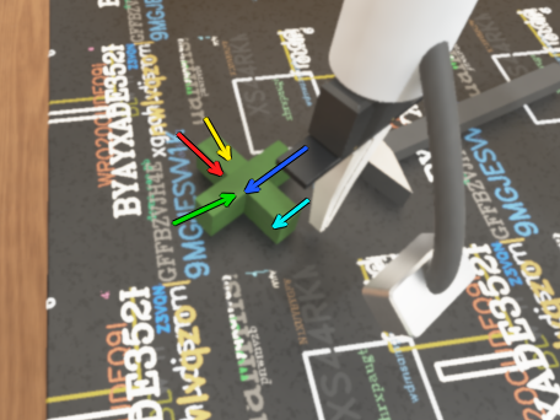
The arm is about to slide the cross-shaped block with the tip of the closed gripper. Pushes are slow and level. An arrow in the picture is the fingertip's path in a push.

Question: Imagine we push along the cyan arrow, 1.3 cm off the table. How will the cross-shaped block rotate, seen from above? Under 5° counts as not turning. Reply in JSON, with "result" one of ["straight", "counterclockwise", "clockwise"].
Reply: {"result": "clockwise"}
